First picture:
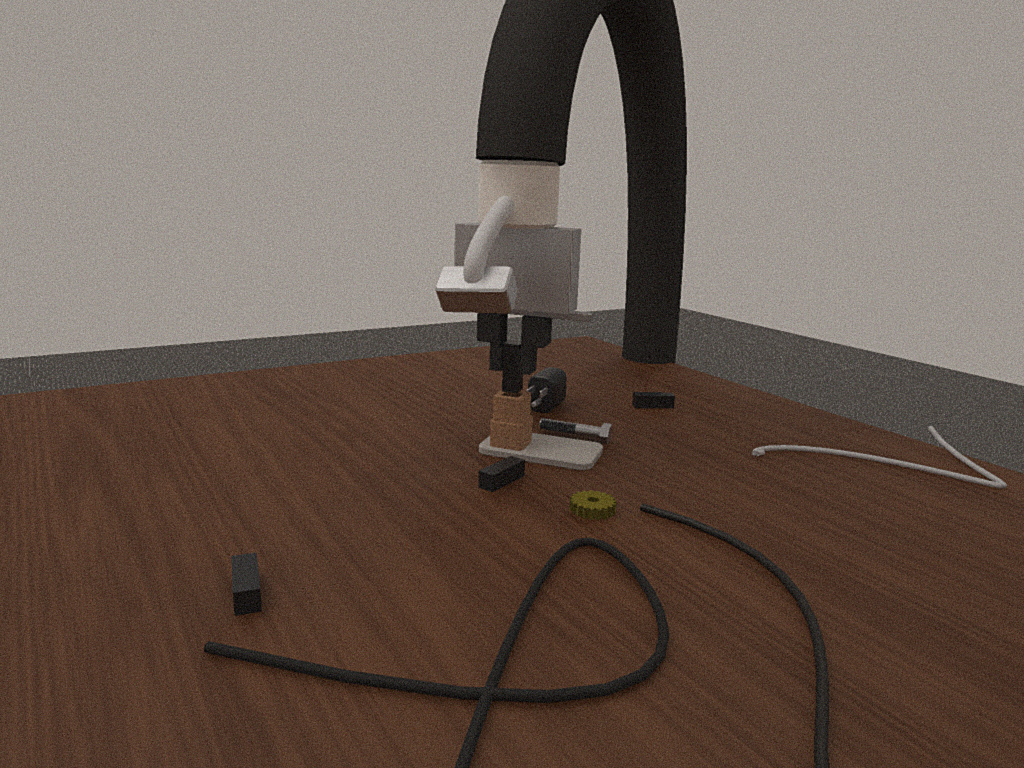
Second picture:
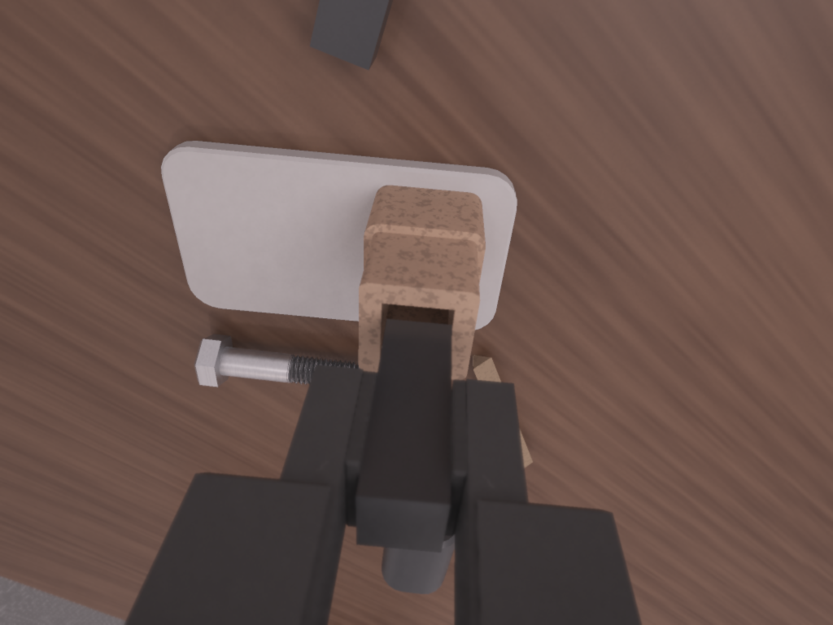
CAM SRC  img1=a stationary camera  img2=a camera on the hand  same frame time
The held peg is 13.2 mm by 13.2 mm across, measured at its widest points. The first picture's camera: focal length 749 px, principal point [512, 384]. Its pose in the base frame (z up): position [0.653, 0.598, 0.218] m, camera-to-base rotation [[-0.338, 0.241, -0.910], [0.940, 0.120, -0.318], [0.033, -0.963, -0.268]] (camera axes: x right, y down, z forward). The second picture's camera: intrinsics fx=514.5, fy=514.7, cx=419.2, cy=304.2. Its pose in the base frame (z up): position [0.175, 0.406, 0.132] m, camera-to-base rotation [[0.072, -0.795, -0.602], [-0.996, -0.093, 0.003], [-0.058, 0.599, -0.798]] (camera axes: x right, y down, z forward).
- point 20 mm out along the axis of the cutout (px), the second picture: [408, 406]
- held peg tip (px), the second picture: [417, 346]

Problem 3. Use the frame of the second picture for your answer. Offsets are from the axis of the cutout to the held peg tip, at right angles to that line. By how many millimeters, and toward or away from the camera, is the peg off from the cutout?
1 mm away from the camera.

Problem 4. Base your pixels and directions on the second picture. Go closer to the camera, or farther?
Closer.
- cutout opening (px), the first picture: [512, 394]
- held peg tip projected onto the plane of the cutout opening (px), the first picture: [512, 393]
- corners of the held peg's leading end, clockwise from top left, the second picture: [386, 318], [452, 324], [445, 372], [384, 366]
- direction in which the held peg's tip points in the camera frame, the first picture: [-0.03, 0.96, 0.27]
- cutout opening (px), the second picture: [415, 334]
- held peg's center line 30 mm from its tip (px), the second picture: [405, 470]
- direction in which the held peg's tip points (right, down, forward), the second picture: [0.06, -0.60, 0.80]
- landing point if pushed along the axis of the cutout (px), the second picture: [418, 337]
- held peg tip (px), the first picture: [512, 390]
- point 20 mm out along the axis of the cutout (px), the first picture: [513, 370]
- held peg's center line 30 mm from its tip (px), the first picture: [513, 354]

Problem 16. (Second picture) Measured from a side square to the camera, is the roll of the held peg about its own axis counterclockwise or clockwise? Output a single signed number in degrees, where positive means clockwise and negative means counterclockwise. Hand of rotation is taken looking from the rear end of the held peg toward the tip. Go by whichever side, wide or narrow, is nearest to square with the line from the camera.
0
